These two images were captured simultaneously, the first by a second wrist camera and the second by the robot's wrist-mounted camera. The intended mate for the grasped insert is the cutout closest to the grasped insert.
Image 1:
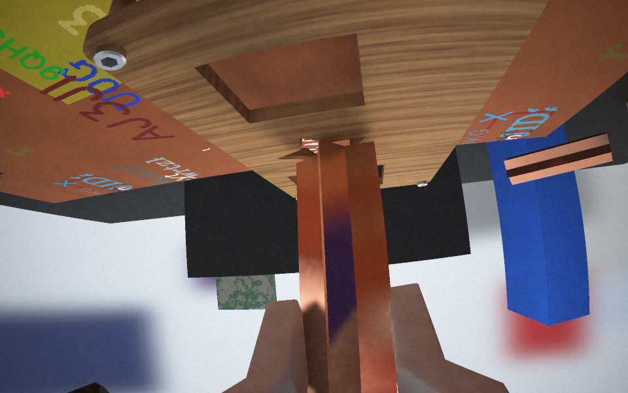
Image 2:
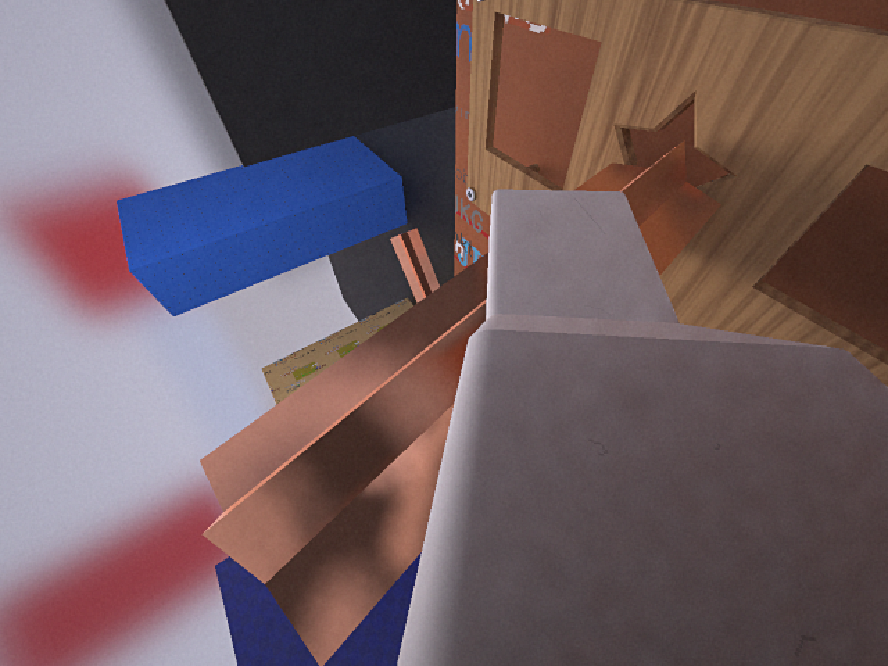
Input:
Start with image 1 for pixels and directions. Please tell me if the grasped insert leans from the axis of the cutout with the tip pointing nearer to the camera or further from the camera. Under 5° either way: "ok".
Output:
Further
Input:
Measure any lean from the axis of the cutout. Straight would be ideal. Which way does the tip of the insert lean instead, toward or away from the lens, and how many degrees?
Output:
Away from the lens, 11°
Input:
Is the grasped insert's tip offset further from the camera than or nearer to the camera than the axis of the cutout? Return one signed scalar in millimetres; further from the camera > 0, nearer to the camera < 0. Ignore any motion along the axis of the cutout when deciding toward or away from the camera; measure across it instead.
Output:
-4.8
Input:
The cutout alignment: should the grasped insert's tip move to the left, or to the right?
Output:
Left
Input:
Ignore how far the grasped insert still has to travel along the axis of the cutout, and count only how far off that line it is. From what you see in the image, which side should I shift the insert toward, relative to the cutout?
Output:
The left
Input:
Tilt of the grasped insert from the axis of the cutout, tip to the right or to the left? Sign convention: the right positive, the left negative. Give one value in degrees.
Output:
2
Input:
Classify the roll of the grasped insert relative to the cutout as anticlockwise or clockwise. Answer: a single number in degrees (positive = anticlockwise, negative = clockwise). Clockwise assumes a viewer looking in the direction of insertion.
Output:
-1
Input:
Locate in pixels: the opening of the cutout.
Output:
[325, 152]
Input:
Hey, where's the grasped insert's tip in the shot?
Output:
[339, 158]
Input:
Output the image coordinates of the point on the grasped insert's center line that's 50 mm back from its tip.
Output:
[349, 305]
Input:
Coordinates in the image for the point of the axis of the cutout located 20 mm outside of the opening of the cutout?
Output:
[330, 206]
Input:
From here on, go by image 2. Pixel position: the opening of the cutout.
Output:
[659, 169]
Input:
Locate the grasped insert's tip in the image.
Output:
[654, 198]
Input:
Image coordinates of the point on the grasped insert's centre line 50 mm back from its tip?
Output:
[550, 293]
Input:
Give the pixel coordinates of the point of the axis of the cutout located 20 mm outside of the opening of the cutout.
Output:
[610, 192]
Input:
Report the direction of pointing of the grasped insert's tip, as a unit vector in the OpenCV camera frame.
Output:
[0.70, -0.56, 0.45]
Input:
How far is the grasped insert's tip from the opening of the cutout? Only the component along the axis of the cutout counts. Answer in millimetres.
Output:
4.3 mm
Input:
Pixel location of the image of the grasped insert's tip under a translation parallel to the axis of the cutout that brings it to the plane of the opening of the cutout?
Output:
[664, 193]
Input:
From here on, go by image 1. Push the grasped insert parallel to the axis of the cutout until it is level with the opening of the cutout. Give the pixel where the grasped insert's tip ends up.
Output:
[337, 146]
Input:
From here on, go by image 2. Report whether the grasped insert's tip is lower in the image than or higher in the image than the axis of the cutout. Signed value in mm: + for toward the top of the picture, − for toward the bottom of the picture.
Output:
-6.6
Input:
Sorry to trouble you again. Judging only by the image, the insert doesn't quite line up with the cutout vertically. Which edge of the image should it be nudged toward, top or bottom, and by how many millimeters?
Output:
Top, 6.6 mm
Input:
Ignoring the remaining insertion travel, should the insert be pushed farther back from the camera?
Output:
No.
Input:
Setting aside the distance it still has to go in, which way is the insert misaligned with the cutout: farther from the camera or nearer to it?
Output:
Farther
